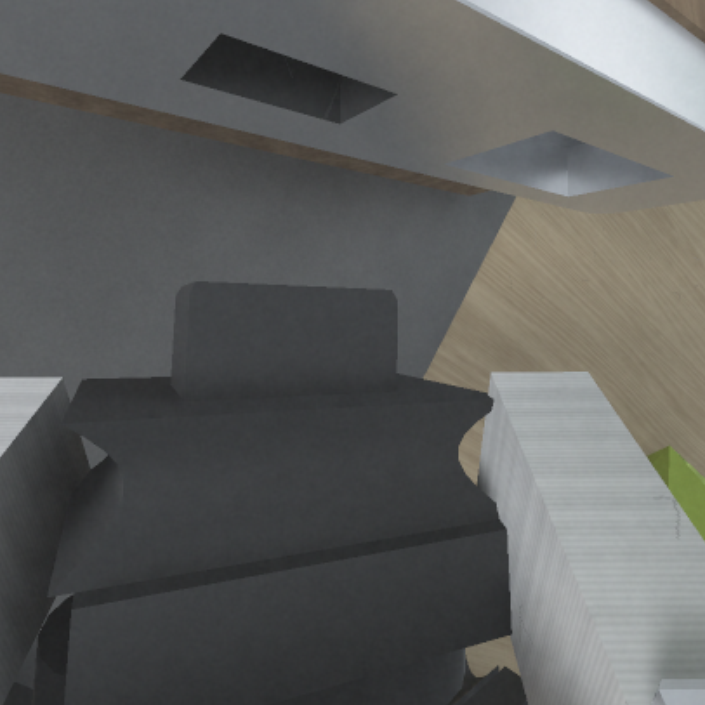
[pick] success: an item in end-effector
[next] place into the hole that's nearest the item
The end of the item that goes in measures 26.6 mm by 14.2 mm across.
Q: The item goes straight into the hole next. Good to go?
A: No. Turn the item 11° clockwise, as seen from its rear end. Then push it straight in.
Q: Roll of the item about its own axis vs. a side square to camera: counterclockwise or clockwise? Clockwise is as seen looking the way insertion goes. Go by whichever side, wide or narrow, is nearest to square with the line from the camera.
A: clockwise
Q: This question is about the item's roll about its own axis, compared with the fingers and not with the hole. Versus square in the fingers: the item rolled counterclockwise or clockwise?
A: clockwise
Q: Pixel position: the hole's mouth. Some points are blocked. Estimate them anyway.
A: (291, 87)
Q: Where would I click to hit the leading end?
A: (284, 288)
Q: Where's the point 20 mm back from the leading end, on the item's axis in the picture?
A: (279, 442)
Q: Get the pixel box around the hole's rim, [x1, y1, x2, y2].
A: [179, 33, 398, 124]
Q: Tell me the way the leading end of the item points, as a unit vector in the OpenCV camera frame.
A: [0.02, -0.99, 0.12]
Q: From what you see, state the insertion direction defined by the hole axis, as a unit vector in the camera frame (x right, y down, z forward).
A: [0.02, -0.99, 0.12]
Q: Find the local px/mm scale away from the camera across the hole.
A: 3.1
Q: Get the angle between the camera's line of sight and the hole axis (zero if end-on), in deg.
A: 65
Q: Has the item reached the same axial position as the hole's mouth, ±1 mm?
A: no
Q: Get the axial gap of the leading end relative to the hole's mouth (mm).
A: 28.4
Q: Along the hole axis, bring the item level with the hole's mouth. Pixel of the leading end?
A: (291, 87)
